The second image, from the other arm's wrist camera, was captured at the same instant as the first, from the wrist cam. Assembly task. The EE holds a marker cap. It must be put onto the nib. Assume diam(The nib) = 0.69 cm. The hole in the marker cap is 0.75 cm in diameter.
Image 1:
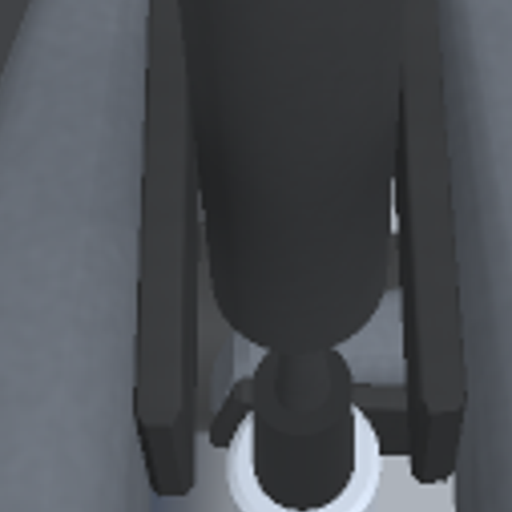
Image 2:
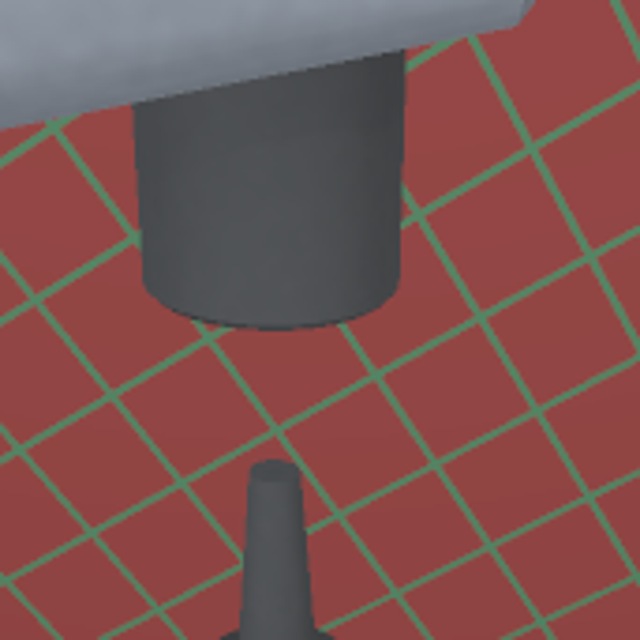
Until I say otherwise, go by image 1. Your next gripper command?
It's lined up and straight, so guide it straight on.
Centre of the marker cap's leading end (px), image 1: (299, 272)
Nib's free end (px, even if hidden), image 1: (300, 328)
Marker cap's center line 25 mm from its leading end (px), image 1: (293, 21)
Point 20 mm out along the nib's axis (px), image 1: (296, 160)
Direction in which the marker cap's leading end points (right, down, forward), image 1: [-0.06, 0.60, 0.80]
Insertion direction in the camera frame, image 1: [-0.06, 0.60, 0.80]
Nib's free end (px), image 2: (274, 470)
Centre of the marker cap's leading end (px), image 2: (271, 285)
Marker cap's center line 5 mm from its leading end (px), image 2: (269, 144)
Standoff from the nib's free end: 7 mm
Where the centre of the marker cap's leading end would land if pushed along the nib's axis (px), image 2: (274, 470)
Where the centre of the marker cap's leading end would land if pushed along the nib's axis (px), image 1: (300, 328)
